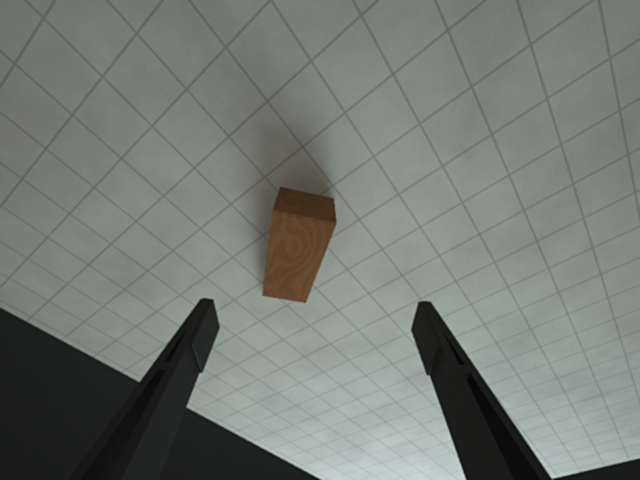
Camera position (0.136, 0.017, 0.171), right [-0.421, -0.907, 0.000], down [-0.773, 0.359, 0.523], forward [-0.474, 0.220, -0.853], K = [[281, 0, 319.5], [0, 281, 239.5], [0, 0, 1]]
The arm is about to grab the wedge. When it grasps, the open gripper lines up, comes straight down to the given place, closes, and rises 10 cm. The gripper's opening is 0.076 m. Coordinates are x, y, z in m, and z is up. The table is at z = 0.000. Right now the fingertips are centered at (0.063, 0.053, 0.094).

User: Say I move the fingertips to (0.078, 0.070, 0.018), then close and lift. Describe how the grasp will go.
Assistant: It's held firmly, and lifts cleanly.
